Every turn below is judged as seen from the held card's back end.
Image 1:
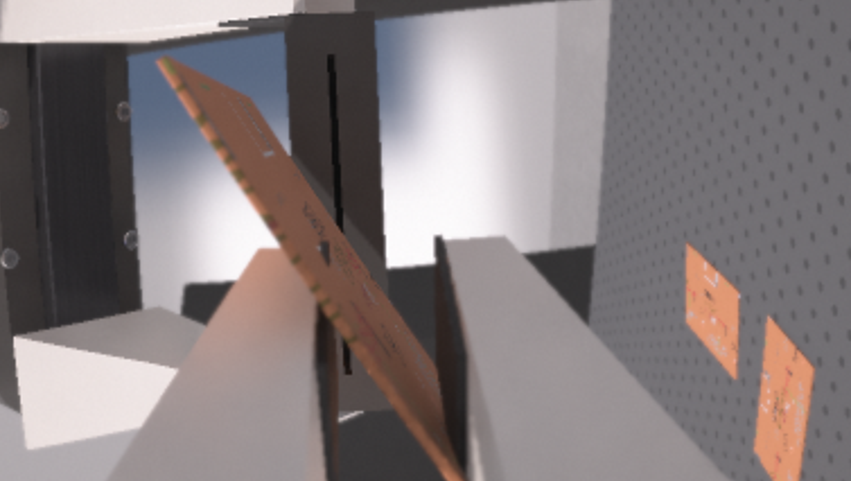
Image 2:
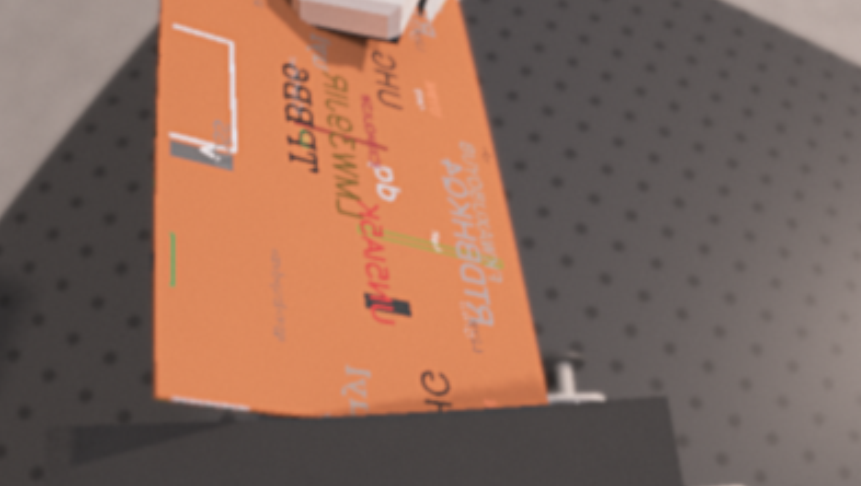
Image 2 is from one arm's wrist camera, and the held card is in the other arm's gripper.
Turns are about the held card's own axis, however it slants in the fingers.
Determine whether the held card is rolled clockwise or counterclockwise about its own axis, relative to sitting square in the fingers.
Counterclockwise
